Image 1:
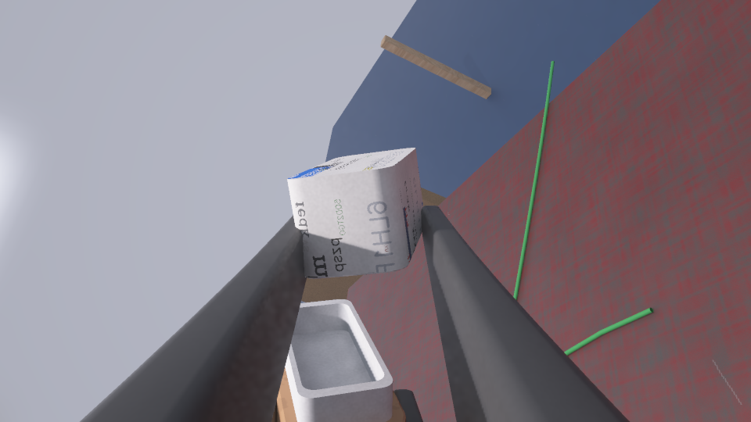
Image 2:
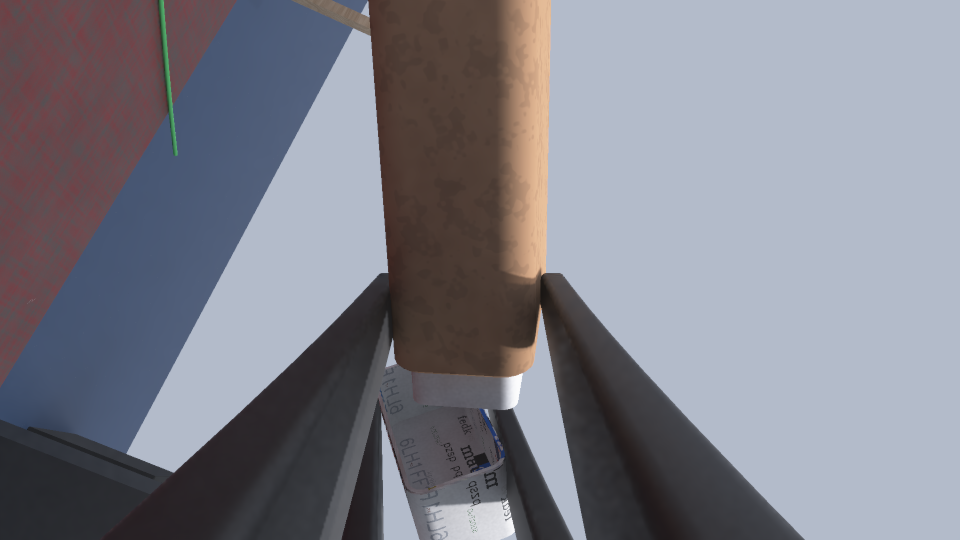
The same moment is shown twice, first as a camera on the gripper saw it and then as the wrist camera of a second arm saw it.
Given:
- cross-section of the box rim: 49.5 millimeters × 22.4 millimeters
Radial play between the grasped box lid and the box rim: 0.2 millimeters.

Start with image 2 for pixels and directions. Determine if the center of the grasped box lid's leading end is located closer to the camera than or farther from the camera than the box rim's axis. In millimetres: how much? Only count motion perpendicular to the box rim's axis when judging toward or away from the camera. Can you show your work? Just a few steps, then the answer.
Image 2: leading end at (433, 412), box rim at (479, 349)
Image 1: leading end at (372, 246), box rim at (328, 340)
Let g be the gap along the axis, d the offset away from image 2's camera, and s the offset to the right in image 2
s ≈ -12.1 mm
In image 2 it looks 16.3 mm out along the axis: 0.87 g - 0.49 d - 0.02 s = 16.3
In image 1 it looks 24.4 mm out along the axis: 0.88 g + 0.48 d = 24.4
Solving: g = 23.2 mm, d = 8.4 mm
=> 8.4 mm farther
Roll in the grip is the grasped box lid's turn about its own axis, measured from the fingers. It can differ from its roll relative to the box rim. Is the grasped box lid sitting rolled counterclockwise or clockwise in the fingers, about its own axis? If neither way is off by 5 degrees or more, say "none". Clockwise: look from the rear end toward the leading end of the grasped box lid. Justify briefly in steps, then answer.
Across its leading end, its midline runs from (386, 428) to (478, 397)
Square in the fingers, that would run from (385, 422) to (480, 402)
So it's rolled about 10° clockwise
=> Clockwise
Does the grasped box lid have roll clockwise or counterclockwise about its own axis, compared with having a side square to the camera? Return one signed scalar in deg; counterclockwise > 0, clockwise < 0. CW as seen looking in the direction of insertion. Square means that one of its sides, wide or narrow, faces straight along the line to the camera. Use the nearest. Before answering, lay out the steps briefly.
Across its leading end, its midline runs from (386, 428) to (478, 397)
Square to the camera, that would run from (385, 425) to (479, 400)
So it's rolled about 5° clockwise
=> -5
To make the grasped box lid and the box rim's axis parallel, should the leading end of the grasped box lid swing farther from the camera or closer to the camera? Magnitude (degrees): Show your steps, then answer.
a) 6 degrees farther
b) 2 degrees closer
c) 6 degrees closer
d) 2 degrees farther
Leading end at (433, 412)
20 mm back along its center line: (446, 467)
If it were straight, that would be at (436, 474)
The difference has a component of 5.2 px farther from the camera
At about 2.36 px/mm, that's 5.2 / 2.36 = 2.2 mm
Its rear end leans asin(2.2 / 20) = 6° that way, so its leading end points closer to the camera
=> a
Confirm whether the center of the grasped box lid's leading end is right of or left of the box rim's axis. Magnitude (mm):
12.1 mm left
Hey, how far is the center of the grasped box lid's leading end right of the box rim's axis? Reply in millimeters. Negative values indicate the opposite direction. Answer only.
-12.1
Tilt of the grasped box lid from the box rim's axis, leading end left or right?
Left
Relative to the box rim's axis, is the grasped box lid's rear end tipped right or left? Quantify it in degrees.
8 degrees right
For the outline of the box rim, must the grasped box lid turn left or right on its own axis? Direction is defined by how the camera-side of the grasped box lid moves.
Left
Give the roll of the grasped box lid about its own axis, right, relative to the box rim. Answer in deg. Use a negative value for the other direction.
+25
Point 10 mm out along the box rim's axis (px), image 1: (328, 305)
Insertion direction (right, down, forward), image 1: [-0.01, 0.96, 0.27]
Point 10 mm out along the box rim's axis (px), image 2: (480, 385)
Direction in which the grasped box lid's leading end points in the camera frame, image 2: [-0.15, -0.86, -0.49]
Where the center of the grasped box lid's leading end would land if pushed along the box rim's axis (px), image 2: (428, 334)
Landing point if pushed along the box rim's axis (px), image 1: (371, 324)
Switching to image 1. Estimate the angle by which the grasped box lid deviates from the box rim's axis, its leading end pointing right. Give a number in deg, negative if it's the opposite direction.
+8
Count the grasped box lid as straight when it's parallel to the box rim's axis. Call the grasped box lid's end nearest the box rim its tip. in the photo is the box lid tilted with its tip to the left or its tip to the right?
right
